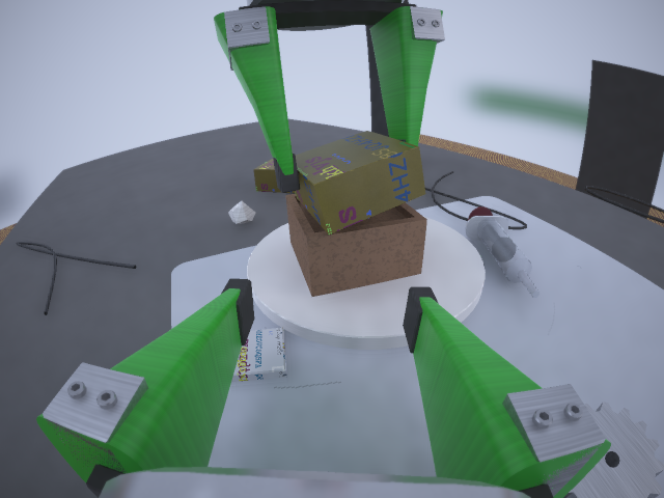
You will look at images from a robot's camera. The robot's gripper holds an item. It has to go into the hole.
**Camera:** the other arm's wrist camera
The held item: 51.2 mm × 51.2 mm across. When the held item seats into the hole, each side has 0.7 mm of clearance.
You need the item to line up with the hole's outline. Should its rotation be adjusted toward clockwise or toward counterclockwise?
It should be adjusted toward clockwise.
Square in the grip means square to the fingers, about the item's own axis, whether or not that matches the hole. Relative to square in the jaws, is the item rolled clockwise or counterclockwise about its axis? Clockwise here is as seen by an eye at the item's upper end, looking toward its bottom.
counterclockwise
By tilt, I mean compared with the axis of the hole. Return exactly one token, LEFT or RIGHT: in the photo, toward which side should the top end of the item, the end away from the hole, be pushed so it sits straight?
RIGHT
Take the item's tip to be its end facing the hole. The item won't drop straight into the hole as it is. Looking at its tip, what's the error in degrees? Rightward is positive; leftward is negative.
+12°
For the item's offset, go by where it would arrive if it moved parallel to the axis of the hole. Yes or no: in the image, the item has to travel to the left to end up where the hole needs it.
Yes
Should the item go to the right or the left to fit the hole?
It should go to the left.
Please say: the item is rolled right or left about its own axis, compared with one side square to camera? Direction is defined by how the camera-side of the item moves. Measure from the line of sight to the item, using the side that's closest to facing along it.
right
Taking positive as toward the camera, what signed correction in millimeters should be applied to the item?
-9.5 mm
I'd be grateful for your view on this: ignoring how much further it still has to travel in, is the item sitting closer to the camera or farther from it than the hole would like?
closer
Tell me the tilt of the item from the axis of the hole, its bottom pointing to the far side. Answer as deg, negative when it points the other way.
5
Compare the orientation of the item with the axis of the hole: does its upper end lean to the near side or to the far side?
near side
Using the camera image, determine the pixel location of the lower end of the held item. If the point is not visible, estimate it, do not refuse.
(356, 196)
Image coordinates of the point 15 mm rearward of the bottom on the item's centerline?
(349, 169)
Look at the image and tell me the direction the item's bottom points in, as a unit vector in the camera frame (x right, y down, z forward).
[0.24, 0.81, 0.54]
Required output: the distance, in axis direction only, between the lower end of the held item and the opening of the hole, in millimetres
8.9 mm
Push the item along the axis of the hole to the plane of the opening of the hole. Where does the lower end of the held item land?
(356, 212)
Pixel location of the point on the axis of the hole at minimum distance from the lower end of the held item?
(349, 190)
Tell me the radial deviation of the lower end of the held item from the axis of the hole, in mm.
10.1 mm
